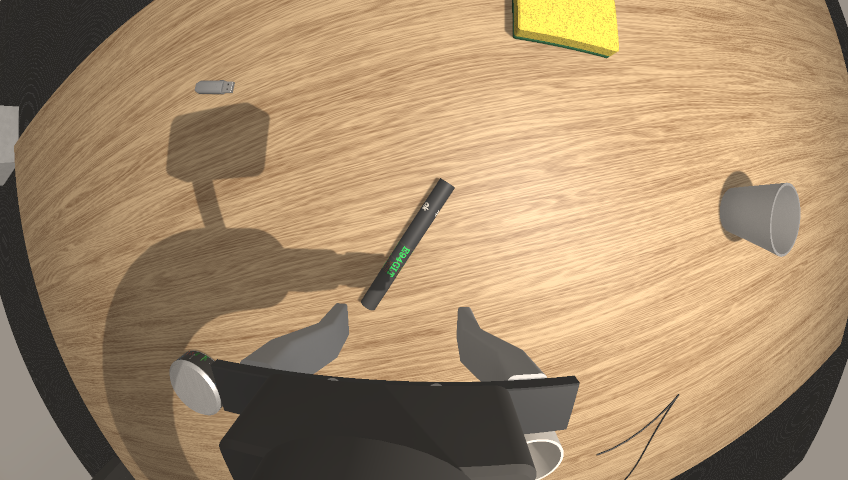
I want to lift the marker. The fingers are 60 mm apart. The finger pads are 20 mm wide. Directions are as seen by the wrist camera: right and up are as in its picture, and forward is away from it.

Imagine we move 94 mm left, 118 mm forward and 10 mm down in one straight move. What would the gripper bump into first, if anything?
Nothing

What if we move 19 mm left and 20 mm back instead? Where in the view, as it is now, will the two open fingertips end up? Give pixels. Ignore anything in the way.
[305, 327] and [422, 333]

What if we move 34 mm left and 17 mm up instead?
[290, 288] and [394, 292]

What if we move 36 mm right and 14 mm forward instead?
[414, 315] and [514, 315]

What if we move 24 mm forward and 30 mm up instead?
[355, 264] and [453, 266]

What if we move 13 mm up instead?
[347, 297] and [457, 300]

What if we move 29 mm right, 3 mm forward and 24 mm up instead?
[399, 277] and [508, 279]

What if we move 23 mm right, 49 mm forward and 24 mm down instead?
[397, 336] and [482, 337]

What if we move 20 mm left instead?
[314, 318] and [420, 323]
